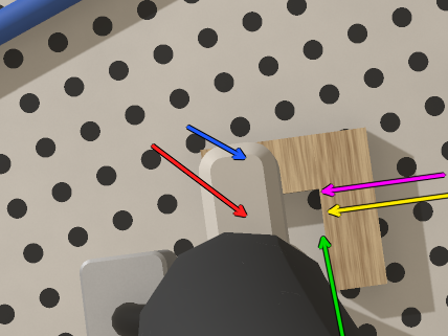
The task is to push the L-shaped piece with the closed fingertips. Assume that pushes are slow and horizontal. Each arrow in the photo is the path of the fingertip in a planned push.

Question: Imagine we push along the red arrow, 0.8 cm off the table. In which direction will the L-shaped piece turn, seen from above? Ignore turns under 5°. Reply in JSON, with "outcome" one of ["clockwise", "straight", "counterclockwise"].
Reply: {"outcome": "counterclockwise"}
